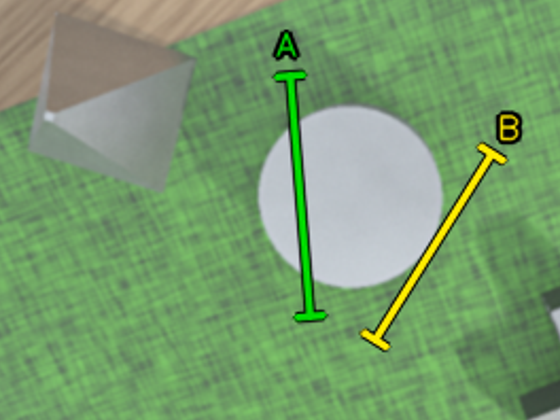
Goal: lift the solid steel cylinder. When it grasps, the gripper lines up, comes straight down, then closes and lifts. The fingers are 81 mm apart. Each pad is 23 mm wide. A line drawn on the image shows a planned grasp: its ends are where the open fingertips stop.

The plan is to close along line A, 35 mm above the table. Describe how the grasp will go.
The fingers miss it, and close on air.
